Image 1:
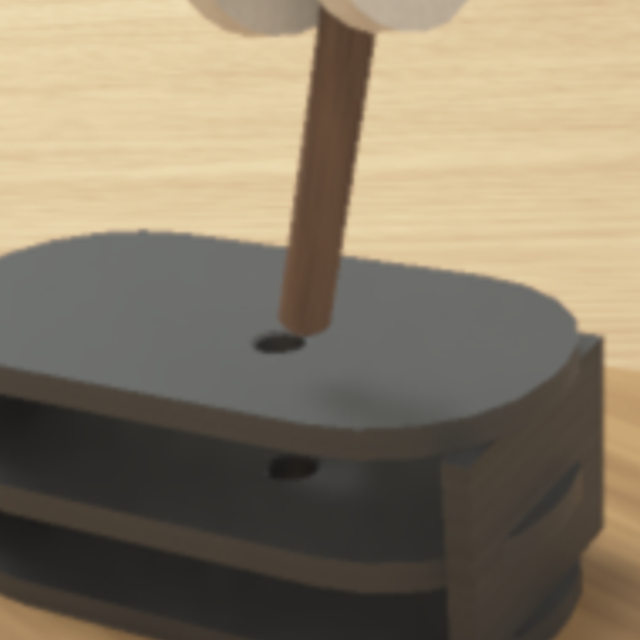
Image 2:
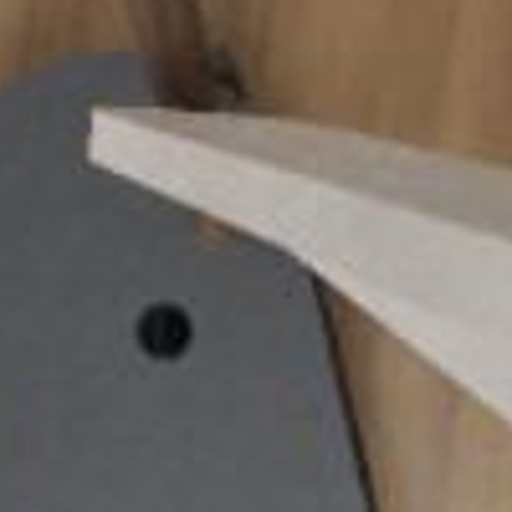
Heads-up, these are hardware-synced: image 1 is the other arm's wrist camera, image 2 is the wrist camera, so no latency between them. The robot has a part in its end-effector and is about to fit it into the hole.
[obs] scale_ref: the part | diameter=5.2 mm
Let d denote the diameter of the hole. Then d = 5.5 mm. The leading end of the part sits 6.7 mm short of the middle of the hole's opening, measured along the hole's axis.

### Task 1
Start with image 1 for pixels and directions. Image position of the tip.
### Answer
[303, 324]
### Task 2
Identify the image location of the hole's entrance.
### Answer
[280, 341]
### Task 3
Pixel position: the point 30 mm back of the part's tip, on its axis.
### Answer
[344, 44]
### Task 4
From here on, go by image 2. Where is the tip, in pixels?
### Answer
[218, 226]
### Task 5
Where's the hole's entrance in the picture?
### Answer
[164, 330]
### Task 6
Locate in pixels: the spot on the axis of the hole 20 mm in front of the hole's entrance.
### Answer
[134, 330]
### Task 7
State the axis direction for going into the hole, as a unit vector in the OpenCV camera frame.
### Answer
[0.19, 0.15, 0.97]
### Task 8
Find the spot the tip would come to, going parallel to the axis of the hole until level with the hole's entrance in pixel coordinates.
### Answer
[225, 230]
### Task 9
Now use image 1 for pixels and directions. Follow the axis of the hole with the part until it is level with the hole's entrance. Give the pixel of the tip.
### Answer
[309, 386]
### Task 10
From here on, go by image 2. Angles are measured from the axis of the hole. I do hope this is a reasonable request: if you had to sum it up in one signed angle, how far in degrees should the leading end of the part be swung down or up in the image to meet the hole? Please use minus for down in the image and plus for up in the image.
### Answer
+17°
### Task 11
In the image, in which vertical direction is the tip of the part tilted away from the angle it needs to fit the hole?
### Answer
Down
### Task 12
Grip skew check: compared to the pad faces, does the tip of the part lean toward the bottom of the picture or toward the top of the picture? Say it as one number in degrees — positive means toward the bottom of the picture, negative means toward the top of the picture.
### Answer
27
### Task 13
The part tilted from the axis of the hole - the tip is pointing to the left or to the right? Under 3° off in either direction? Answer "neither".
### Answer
neither
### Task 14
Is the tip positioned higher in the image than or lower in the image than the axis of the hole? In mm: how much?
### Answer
higher, 10.1 mm
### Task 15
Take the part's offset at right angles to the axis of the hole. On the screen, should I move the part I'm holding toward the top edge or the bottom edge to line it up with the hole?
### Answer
bottom
